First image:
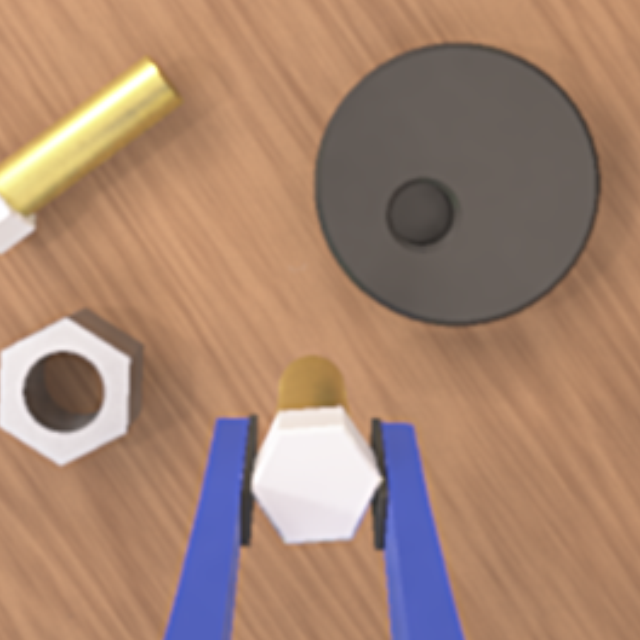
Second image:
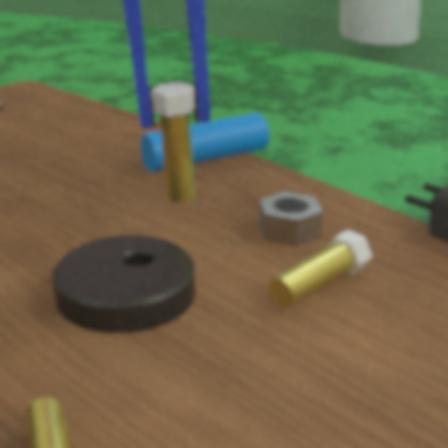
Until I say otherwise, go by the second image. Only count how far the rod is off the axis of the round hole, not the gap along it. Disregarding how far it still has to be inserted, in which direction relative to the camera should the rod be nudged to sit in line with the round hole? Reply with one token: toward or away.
toward
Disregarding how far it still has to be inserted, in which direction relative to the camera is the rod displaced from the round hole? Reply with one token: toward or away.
away
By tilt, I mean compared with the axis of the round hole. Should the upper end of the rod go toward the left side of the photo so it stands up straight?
No
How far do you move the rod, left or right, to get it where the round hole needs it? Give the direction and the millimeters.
19 mm left
